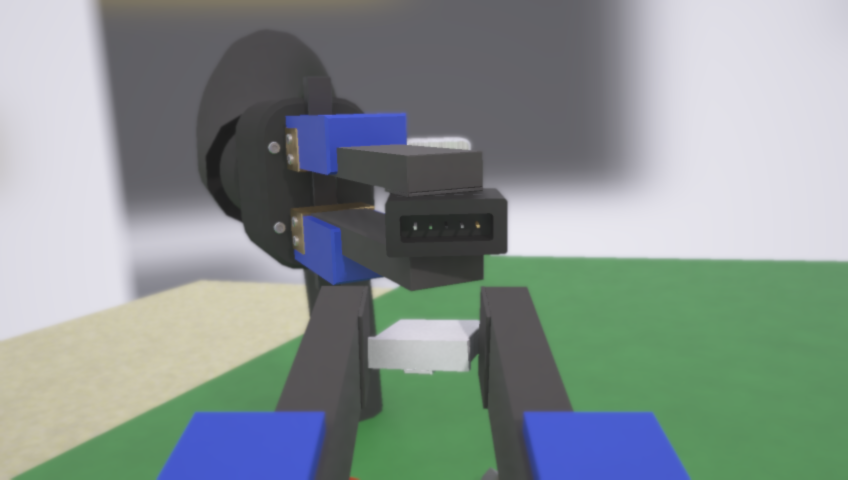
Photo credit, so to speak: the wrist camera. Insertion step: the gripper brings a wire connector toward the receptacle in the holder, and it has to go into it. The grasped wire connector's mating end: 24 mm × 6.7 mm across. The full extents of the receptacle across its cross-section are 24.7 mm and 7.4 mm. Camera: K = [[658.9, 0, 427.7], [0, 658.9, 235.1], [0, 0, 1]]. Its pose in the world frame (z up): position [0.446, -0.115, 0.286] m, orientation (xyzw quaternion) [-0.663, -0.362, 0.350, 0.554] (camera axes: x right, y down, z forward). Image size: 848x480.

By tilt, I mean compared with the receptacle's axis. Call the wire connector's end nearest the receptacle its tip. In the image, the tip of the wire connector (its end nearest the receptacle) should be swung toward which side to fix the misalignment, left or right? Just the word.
left
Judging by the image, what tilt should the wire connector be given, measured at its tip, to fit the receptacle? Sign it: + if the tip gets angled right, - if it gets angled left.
-18.5°
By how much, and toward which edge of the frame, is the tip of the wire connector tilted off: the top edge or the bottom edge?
3.3° toward the bottom edge
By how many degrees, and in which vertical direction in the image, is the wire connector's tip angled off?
3.3° down
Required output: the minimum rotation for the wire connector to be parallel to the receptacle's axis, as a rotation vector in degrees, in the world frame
[3, 3, 18]
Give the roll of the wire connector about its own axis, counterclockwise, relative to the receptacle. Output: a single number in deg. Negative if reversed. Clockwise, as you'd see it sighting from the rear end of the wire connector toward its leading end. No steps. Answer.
3.2
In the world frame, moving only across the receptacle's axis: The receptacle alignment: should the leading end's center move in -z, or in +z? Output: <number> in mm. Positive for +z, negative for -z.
27
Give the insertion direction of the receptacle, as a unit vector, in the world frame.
[-0.87, 0.49, 0.04]
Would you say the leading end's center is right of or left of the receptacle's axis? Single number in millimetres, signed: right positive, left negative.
-1
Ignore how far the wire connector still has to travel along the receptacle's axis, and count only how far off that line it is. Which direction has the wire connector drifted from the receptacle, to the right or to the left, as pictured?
It has drifted to the left.
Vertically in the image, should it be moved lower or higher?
Higher
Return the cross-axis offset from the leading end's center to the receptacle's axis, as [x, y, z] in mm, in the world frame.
[2.5, 1.9, 27.2]
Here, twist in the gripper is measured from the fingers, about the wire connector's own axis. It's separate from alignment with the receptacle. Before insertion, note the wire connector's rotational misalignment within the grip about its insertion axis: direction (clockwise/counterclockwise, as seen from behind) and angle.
Counterclockwise, 4.3°
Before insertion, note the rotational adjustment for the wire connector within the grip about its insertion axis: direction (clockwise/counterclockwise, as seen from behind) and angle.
Clockwise, 4.3°
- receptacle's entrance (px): [446, 228]
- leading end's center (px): [442, 331]
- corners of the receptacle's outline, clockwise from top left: [399, 215], [493, 213], [493, 240], [400, 243]
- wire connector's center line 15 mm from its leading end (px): [424, 347]
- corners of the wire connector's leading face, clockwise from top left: [399, 319], [485, 320], [486, 345], [401, 343]
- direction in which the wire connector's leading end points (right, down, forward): [0.32, -0.12, 0.94]
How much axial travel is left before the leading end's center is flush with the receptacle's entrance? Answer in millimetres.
Unclear when looking along the axis: about 0 to 8 mm. A look from the side would settle it.
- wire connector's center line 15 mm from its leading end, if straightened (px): [443, 352]
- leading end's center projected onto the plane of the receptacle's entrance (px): [441, 327]
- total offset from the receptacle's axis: 27 mm
